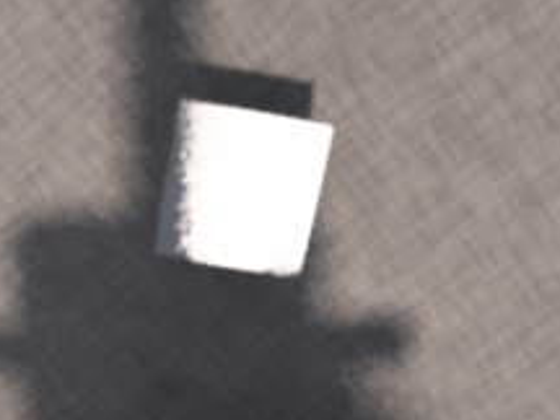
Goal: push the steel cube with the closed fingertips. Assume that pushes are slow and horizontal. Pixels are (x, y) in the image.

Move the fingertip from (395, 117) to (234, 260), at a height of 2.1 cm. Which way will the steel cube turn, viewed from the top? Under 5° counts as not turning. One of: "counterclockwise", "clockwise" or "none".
clockwise
